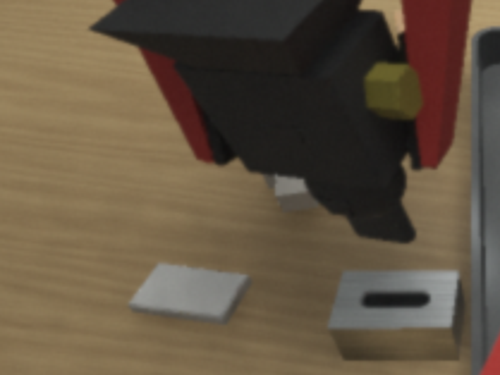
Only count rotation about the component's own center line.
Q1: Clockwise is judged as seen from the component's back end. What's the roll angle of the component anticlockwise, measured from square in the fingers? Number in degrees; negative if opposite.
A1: -16
